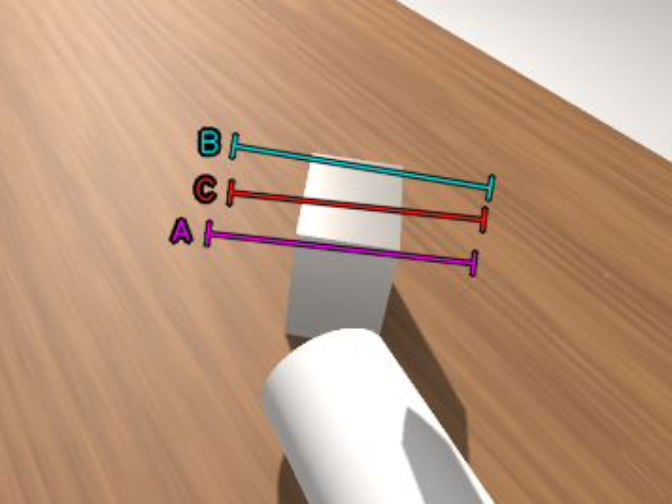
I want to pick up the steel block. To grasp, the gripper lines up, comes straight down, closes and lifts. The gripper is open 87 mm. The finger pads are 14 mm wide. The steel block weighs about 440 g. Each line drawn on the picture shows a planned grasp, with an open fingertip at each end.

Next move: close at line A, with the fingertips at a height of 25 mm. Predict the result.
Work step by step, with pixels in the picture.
Open fingertips: (208, 233) and (473, 263)
Way in: clear.
The fingers overlap it by 19 mm from their tips.
Width at the pads: 30 mm
Once gripped, the pads press on it head-on.
Weight: about 440 g
Center of mass: (343, 249), 3 mm horizontally from the middle of where it's gripped
The pads can hold that.
Answer: It's held firmly, and lifts cleanly.
